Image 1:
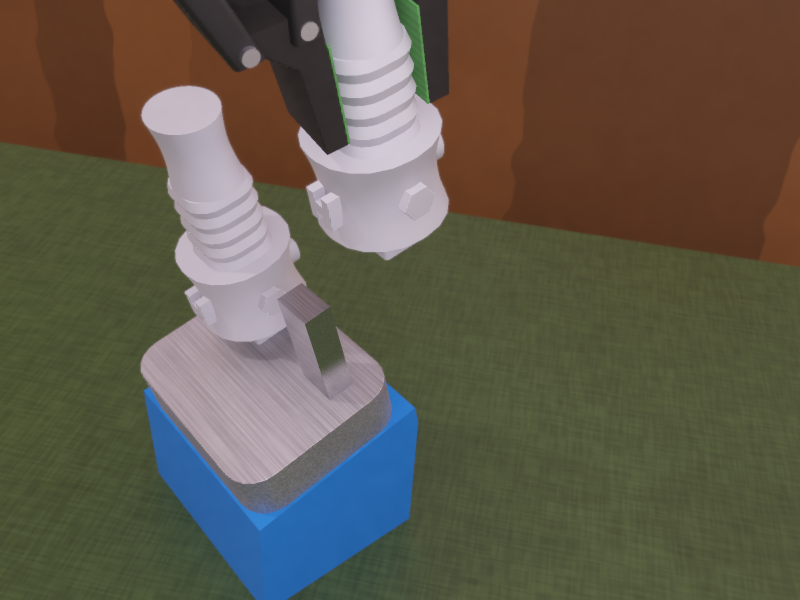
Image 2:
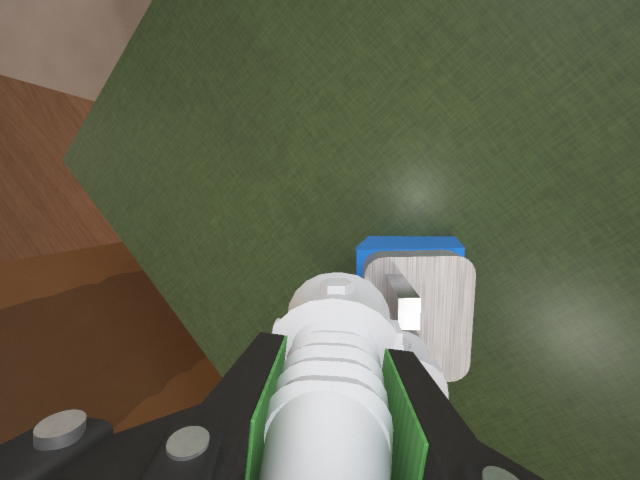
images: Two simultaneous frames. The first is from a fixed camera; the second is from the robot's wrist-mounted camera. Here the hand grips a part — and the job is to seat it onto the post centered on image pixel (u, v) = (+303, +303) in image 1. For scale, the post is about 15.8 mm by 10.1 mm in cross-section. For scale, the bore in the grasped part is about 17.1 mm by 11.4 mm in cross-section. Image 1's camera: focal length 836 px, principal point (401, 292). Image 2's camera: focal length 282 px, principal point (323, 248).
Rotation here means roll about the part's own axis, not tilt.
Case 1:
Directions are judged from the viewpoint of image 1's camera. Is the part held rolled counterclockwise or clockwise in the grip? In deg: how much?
Counterclockwise, 6.8°

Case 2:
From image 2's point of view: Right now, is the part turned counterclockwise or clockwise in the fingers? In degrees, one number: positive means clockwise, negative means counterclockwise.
-6.8

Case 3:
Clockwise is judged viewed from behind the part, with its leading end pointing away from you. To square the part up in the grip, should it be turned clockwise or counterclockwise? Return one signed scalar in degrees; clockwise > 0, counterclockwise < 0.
6.8

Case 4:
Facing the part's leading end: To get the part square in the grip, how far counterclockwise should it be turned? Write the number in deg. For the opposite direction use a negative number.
6.8
